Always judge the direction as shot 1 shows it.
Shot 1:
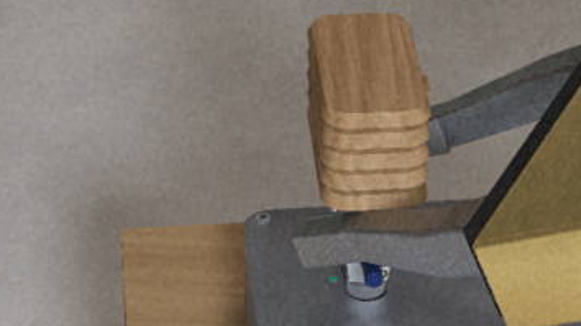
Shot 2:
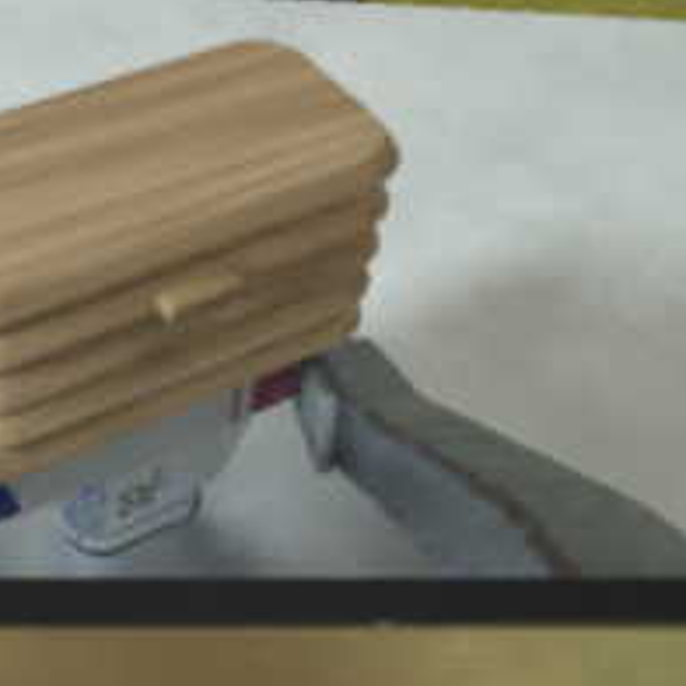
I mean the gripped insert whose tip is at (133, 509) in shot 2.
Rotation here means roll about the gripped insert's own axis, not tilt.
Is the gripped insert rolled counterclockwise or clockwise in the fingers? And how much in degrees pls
counterclockwise, 28°
